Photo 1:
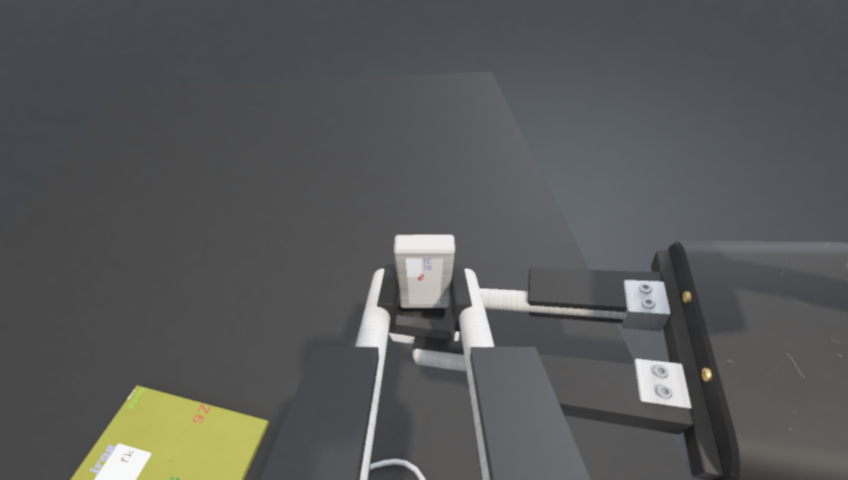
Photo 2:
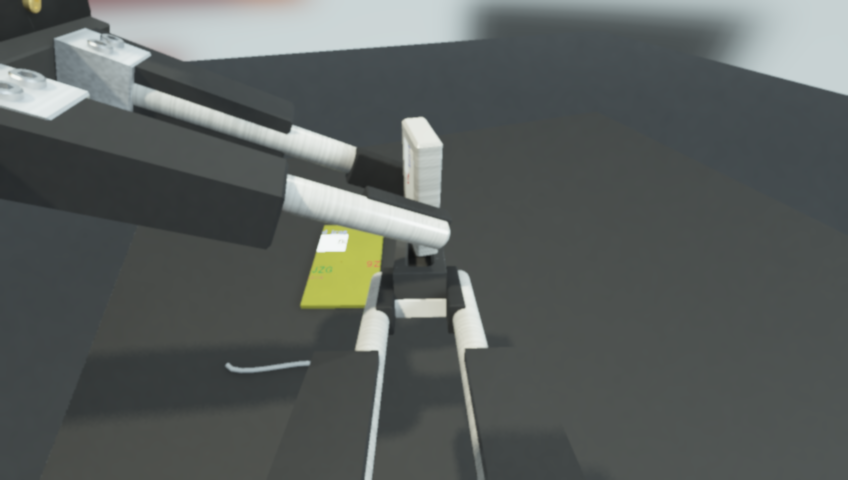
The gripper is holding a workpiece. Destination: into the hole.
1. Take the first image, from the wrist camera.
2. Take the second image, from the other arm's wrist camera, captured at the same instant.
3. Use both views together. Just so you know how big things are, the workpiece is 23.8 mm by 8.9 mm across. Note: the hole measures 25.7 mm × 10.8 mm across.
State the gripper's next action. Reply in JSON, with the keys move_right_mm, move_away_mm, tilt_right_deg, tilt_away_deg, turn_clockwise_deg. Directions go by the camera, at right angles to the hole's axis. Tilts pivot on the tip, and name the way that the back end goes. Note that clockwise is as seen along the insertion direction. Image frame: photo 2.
{"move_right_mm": -0.7, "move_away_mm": 3.4, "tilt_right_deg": -1, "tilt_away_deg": 10, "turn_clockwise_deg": 13}
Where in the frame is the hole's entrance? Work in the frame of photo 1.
[420, 307]
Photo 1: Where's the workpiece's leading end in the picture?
[424, 300]
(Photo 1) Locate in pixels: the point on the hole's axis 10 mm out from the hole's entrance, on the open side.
[416, 298]
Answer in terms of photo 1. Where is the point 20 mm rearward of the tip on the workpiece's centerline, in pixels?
[424, 279]
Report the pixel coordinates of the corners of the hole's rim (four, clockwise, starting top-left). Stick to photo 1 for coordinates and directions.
[400, 296], [446, 301], [442, 320], [394, 314]
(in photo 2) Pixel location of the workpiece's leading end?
[420, 238]
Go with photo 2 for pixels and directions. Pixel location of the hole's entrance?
[419, 249]
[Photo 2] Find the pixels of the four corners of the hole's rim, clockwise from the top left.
[407, 236], [430, 235], [432, 265], [406, 265]
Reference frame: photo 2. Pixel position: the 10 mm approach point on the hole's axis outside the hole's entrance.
[418, 229]
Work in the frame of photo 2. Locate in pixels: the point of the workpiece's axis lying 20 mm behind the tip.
[420, 199]
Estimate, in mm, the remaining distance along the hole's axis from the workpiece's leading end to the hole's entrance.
7.5 mm
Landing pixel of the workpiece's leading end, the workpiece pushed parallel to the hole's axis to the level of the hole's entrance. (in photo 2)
[420, 253]
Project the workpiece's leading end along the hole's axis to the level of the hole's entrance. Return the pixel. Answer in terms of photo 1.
[427, 307]
